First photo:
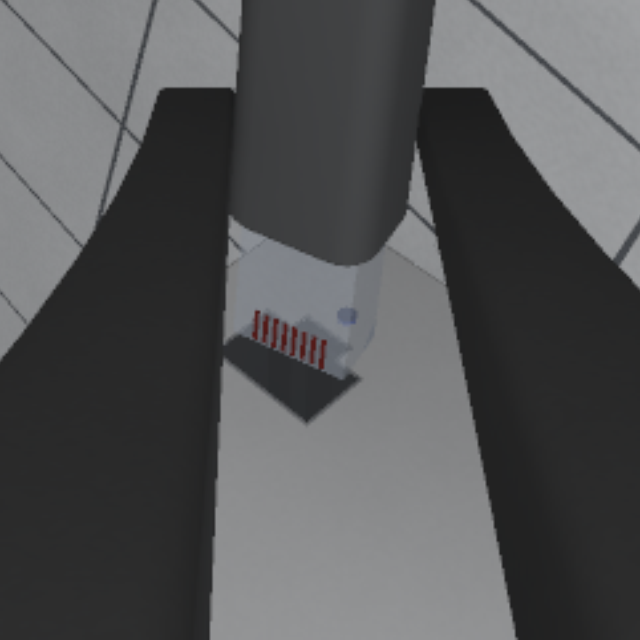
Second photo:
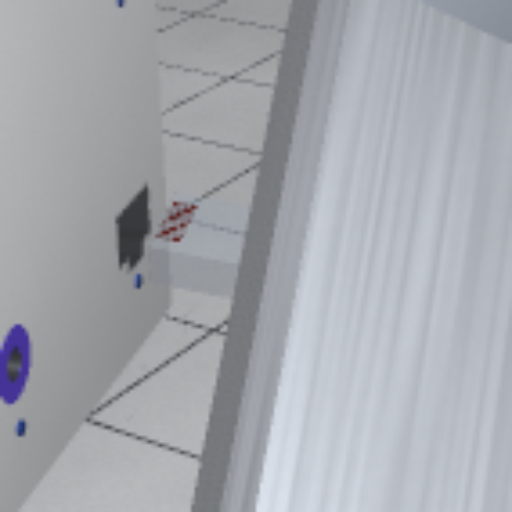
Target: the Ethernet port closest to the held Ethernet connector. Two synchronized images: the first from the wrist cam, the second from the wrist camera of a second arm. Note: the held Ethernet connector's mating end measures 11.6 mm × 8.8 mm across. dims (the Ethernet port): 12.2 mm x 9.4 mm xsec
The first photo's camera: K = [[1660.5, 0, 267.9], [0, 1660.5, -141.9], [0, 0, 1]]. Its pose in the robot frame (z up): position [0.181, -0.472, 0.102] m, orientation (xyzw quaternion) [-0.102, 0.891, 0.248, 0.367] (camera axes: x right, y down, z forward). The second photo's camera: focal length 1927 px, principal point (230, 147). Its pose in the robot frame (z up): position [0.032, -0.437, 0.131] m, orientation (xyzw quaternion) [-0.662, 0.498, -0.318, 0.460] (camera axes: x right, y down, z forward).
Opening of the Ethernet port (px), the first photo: (286, 365)
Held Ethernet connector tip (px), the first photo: (303, 335)
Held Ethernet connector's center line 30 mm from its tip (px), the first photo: (330, 75)
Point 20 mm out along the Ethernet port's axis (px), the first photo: (288, 210)
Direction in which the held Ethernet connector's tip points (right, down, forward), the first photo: [-0.07, 0.88, 0.46]
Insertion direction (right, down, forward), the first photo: [0.00, 0.86, 0.52]
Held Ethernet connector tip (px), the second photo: (162, 237)
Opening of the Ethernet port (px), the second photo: (133, 225)
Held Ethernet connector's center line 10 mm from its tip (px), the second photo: (232, 250)
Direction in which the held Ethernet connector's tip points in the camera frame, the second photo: [-0.95, -0.17, 0.26]
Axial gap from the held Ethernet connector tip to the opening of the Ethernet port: 4.8 mm
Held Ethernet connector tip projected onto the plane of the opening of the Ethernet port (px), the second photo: (129, 233)
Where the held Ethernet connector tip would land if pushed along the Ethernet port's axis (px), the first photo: (303, 371)

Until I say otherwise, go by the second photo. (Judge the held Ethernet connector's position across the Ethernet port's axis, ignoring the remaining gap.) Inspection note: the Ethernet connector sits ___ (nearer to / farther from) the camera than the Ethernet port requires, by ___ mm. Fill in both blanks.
Nearer to, 1.2 mm

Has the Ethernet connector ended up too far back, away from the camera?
No

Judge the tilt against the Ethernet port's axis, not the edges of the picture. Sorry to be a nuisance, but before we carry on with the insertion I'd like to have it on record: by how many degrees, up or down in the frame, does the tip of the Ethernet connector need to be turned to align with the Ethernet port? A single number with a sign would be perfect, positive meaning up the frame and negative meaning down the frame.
-4.9°

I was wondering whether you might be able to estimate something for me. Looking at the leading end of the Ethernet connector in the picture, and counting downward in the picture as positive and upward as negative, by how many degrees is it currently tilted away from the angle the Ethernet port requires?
-4.9°

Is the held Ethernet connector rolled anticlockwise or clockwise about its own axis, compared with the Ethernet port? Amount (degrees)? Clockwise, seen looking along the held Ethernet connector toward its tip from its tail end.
Anticlockwise, 16.3°

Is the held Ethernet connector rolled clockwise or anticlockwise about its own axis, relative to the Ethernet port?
Anticlockwise

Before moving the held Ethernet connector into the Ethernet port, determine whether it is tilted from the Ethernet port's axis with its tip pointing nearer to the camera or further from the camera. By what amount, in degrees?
Nearer, 1.9°

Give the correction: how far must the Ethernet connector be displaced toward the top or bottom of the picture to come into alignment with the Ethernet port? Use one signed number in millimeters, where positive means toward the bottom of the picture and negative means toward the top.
-1.2 mm

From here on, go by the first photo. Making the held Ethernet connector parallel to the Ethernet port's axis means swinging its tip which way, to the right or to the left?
Right

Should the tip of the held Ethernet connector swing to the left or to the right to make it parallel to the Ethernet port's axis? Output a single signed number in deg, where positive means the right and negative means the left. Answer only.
3.9
